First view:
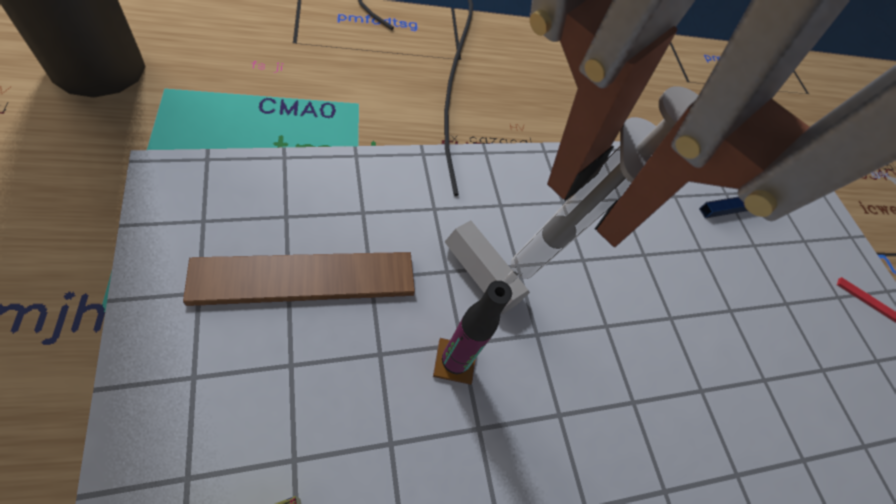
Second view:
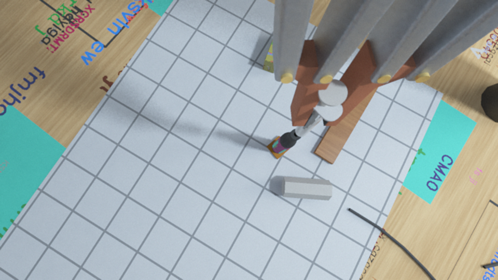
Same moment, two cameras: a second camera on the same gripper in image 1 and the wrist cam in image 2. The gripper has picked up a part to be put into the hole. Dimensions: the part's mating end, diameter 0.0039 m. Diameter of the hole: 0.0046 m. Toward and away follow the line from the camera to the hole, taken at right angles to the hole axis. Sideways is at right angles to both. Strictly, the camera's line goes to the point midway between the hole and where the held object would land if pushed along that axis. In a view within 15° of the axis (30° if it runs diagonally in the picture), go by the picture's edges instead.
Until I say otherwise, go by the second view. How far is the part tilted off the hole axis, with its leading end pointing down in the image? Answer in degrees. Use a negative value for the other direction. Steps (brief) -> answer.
Leading end at x=298, y=134
50 mm back along its center line: x=309, y=120
If it were straight, that would be at x=318, y=120
The difference has a component of 0.5 px down in the image
At about 1.48 px/mm, that's 0.5 / 1.48 = 0.3 mm
Its rear end leans asin(0.3 / 50) = 0° that way
=> 0

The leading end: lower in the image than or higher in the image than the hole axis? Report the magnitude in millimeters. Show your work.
Leading end at x=298, y=134, hole at x=296, y=134
Gap along the axis ≈ 8.8 mm
Pushed straight in, it lands at x=296, y=135
Its miss has a component of 1.5 px down in the image
Scale that way ≈ 1.08 px/mm
Offset = 1.5 / 1.08 = 1.4 mm
=> 1.4 mm lower

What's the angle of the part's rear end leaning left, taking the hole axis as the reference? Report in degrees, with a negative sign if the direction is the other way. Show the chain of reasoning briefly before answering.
Leading end at x=298, y=134
50 mm back along its center line: x=309, y=120
If it were straight, that would be at x=318, y=120
The difference has a component of 8.9 px left
At about 1.51 px/mm, that's 8.9 / 1.51 = 5.9 mm
Its rear end leans asin(5.9 / 50) = 7° that way, so its leading end points right
=> 7
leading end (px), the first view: x=508, y=280
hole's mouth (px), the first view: x=499, y=291
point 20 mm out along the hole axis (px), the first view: x=514, y=269
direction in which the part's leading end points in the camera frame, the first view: [-0.26, 0.40, 0.88]
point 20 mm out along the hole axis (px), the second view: x=302, y=129
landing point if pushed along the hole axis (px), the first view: x=502, y=289

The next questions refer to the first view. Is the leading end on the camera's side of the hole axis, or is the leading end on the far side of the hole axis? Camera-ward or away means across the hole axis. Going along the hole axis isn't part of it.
far side

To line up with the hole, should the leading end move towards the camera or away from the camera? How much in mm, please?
1.4 mm towards

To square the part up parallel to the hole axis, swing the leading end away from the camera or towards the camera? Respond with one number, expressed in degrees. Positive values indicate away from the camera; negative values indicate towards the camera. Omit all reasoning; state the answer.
-2

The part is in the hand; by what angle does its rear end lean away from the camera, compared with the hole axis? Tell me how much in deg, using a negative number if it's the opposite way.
-2

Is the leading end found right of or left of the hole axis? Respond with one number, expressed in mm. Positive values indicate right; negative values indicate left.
0.4
